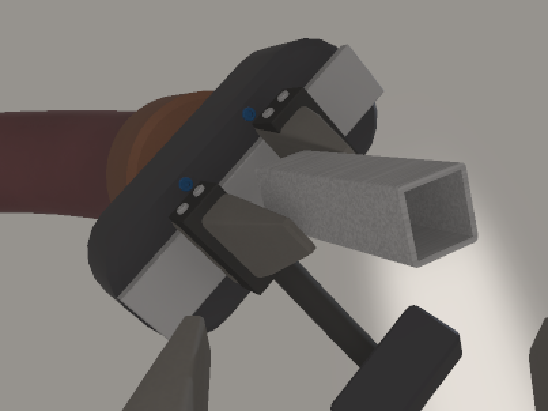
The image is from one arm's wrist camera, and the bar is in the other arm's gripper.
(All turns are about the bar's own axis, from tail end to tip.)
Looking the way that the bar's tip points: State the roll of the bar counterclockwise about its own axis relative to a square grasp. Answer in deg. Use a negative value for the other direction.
29
